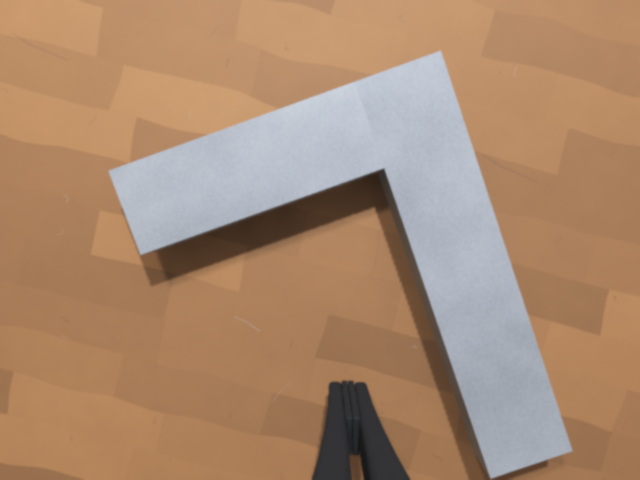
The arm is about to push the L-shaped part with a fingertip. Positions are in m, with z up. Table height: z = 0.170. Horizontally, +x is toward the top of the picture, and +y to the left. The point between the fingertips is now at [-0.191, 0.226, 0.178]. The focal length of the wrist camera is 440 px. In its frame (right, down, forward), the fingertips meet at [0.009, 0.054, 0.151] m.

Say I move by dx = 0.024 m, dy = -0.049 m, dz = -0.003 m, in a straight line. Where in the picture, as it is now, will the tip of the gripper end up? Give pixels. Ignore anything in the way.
[489, 324]

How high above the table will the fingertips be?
0.006 m

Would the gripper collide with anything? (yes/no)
yes
